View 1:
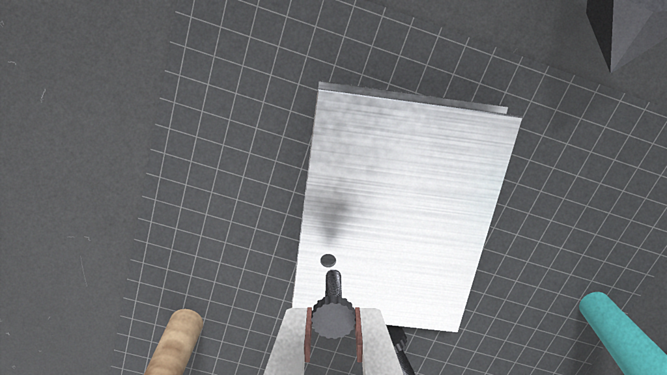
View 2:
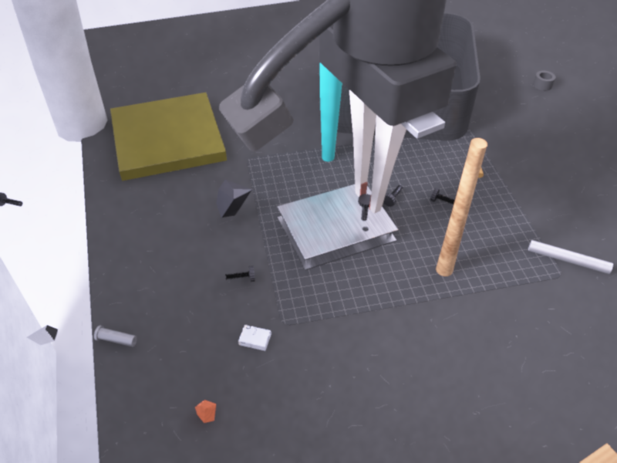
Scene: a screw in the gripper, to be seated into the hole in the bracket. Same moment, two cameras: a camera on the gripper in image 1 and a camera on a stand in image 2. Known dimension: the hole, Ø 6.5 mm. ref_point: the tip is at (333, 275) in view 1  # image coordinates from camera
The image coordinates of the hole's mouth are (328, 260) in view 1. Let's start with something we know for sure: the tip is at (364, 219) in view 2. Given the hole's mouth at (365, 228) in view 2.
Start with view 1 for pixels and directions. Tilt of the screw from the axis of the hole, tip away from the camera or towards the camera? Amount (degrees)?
0°
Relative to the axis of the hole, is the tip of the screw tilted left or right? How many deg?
0°
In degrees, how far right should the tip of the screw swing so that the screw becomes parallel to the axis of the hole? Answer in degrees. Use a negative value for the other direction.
0
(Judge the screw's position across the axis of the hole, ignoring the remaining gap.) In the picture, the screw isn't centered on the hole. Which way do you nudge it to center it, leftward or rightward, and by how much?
Leftward, 2.1 mm
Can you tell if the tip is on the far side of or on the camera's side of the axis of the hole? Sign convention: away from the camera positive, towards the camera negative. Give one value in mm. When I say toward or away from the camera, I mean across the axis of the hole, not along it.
-1.3
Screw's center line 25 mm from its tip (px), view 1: (333, 319)
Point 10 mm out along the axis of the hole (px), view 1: (327, 274)
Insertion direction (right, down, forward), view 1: [0.00, -0.39, 0.92]
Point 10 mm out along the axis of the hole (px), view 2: (366, 221)
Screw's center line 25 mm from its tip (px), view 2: (366, 199)
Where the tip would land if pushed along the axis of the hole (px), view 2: (363, 227)
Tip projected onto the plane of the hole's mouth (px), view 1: (333, 258)
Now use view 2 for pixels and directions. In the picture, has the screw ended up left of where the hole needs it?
Yes
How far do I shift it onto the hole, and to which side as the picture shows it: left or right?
2.3 mm to the right
